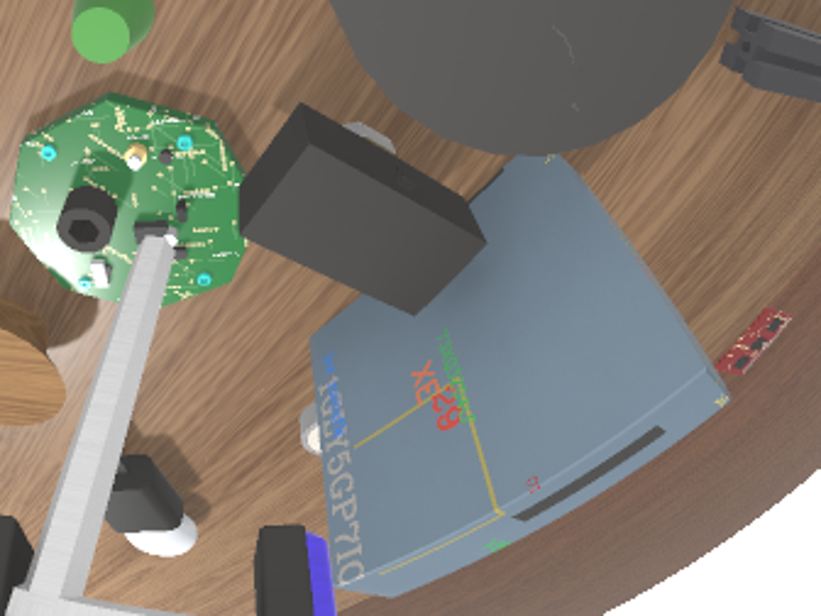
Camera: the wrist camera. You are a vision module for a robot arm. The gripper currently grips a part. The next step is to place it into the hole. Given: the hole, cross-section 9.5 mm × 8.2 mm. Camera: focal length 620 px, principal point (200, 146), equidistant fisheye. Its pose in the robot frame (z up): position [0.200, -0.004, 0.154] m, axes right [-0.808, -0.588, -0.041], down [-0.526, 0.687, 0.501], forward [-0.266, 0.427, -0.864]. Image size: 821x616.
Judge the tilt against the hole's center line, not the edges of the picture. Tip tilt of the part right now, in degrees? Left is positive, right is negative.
-5.3°

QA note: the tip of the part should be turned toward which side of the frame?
Left
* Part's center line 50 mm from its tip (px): (101, 430)
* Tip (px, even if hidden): (156, 248)
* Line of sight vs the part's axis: 41.0°
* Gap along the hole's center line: 28 mm

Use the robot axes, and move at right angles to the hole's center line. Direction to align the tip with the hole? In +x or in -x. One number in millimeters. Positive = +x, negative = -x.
+9

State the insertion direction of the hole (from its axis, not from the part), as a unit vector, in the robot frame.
[0.00, 0.00, -1.00]

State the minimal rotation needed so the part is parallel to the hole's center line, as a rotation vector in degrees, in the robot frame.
[3, -5, 0]

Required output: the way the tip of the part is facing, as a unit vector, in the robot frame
[-0.08, -0.05, -1.00]

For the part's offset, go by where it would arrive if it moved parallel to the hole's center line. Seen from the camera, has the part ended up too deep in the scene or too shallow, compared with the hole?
Too shallow

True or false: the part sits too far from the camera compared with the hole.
False
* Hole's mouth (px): (83, 231)
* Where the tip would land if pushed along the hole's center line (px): (167, 180)
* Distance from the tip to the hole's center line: 31 mm
